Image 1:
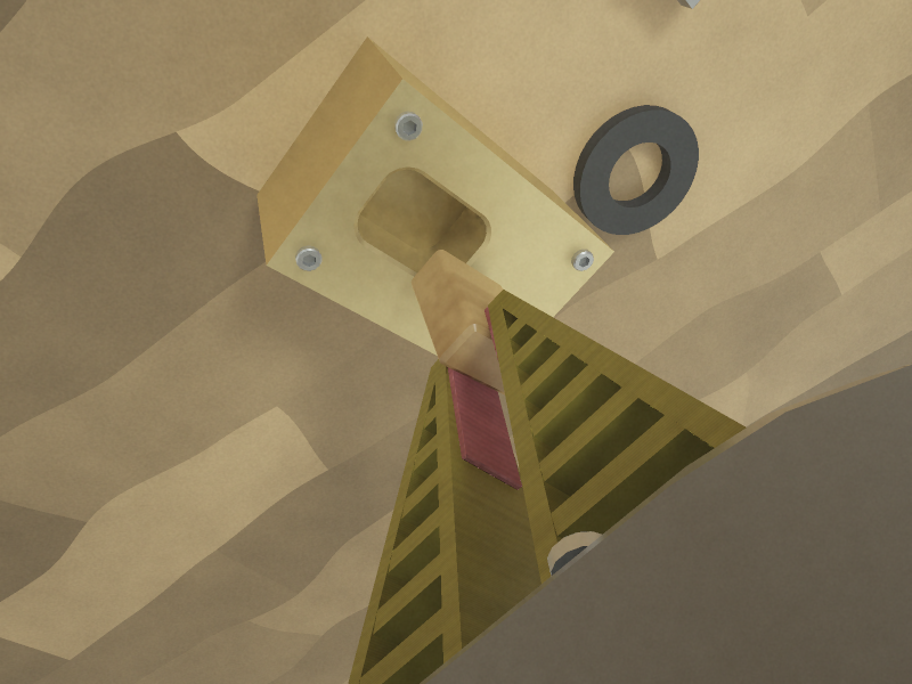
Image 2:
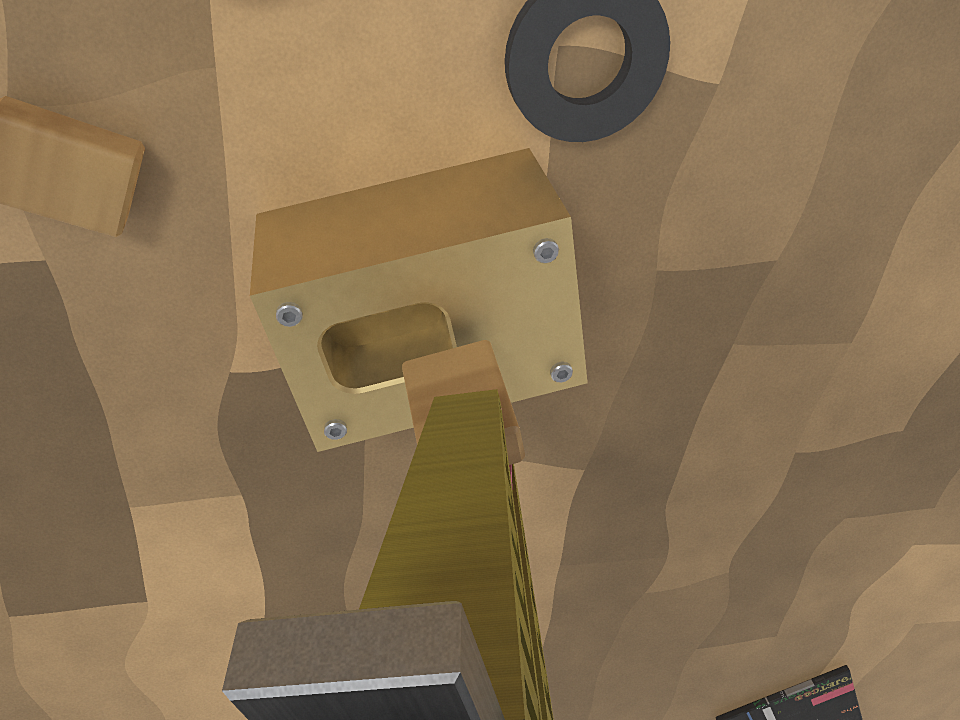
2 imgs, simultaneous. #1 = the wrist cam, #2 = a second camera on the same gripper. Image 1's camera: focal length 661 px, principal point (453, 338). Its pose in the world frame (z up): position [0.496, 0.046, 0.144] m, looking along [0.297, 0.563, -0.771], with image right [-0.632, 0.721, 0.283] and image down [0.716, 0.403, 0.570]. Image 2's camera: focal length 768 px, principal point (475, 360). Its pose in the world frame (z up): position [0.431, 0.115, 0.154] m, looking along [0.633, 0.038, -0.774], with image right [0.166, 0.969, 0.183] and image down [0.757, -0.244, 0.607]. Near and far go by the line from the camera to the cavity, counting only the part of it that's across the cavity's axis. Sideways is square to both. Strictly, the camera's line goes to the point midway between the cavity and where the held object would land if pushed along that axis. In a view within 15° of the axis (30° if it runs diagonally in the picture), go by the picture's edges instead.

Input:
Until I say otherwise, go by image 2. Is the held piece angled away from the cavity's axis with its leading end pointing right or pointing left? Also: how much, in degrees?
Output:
Left, 1°
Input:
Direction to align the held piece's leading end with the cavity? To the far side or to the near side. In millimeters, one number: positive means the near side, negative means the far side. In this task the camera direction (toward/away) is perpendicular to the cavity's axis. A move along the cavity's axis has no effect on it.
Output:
4
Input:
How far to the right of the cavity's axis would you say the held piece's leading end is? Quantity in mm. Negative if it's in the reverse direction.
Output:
11
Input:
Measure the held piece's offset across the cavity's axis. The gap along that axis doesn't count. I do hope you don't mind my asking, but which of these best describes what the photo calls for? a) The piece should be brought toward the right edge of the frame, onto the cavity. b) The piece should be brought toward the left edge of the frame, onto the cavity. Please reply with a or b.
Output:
b
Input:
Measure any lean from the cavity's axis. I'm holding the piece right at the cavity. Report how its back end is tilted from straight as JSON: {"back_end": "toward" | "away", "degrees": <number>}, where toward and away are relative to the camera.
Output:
{"back_end": "away", "degrees": 3}
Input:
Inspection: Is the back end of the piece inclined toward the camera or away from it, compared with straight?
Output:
The back end is inclined 3° away from the camera.
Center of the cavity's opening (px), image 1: (425, 230)
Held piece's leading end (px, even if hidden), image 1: (456, 283)
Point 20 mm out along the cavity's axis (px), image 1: (454, 283)
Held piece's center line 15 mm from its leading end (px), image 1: (477, 329)
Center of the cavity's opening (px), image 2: (388, 349)
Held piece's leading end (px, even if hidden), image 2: (449, 365)
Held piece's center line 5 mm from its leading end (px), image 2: (453, 382)
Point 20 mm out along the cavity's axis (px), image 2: (399, 416)
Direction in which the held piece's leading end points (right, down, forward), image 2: [-0.20, -0.65, 0.73]
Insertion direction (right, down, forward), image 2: [-0.18, -0.61, 0.77]
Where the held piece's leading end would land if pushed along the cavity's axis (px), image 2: (446, 353)
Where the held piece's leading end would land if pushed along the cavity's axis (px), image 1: (451, 273)
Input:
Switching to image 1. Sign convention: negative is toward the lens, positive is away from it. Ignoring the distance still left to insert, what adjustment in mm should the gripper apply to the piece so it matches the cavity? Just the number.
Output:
-12
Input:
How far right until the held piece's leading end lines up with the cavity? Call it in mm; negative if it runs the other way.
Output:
0
